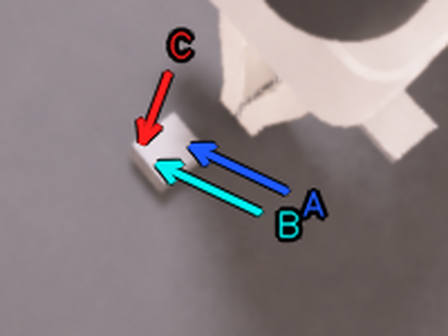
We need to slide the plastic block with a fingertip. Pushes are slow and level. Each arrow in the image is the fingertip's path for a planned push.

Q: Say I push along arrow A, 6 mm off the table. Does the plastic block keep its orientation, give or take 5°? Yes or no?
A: No
